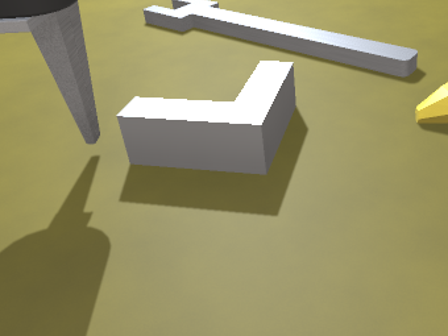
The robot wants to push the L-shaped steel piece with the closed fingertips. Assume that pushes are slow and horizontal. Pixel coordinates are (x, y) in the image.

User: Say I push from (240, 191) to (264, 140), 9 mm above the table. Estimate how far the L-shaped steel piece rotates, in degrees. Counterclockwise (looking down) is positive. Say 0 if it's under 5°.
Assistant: 25

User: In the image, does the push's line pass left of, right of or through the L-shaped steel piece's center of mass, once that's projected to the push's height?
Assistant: Right of it

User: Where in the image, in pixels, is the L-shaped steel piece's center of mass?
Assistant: (228, 121)
